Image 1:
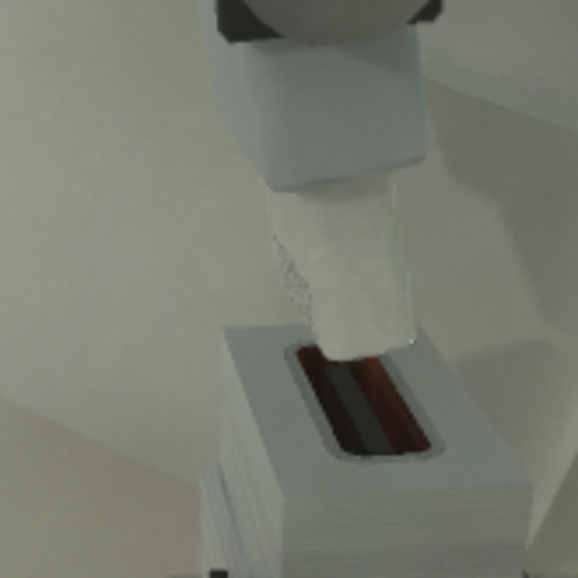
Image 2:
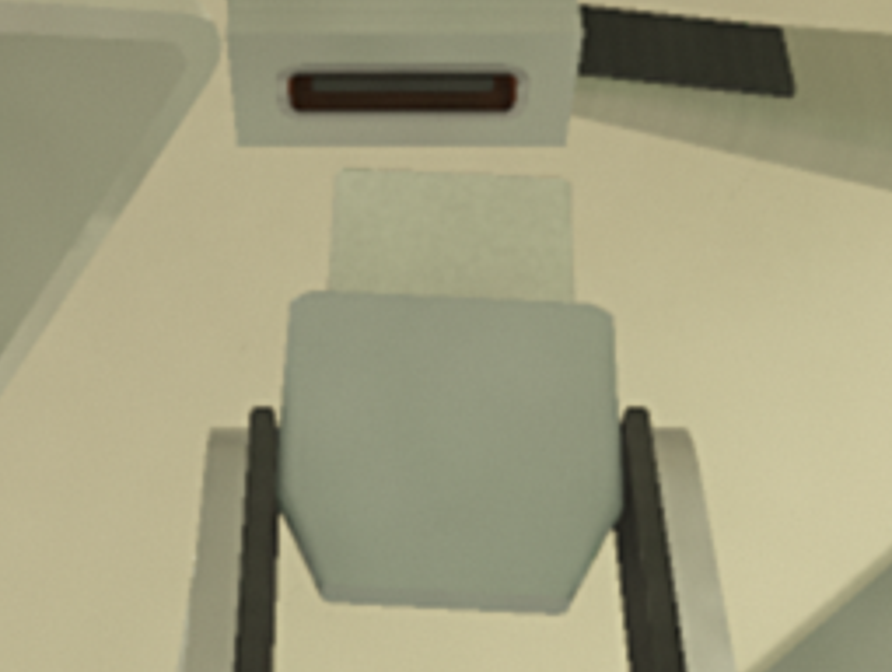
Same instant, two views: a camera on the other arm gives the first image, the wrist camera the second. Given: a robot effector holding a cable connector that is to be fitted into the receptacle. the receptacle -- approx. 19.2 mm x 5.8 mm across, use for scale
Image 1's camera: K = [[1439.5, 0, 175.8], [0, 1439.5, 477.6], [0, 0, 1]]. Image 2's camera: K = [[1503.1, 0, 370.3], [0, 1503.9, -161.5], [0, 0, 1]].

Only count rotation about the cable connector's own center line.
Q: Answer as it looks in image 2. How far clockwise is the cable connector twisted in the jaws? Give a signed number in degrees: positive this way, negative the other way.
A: -0.3
